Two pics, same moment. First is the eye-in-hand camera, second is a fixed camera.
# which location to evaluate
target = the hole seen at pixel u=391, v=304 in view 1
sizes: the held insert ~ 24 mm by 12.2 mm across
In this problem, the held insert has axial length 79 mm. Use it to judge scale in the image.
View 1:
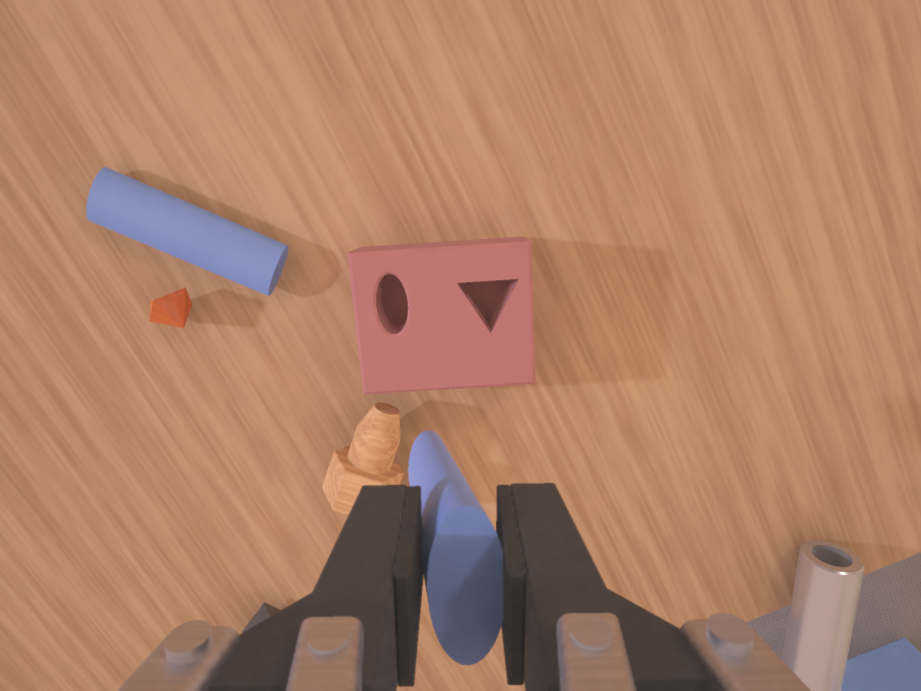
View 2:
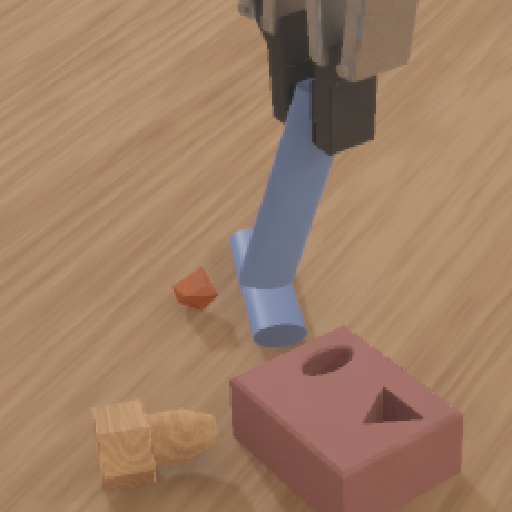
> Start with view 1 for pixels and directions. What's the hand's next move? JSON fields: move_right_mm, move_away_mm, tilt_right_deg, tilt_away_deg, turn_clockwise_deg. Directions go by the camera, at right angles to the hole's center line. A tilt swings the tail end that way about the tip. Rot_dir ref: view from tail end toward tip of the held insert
{"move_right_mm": -27.0, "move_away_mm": -31.5, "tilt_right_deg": -3, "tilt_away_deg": 17, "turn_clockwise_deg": -3}
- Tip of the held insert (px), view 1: (428, 470)
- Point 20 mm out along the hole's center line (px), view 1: (385, 315)
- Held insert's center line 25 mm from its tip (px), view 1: (436, 492)
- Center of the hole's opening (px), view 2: (327, 360)
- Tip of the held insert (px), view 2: (265, 278)
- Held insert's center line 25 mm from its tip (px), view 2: (284, 221)
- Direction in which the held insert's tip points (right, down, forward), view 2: [-0.23, 0.86, 0.46]
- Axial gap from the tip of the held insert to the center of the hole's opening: 65 mm
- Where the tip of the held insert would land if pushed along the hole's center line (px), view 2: (271, 418)
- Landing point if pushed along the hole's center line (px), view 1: (436, 395)
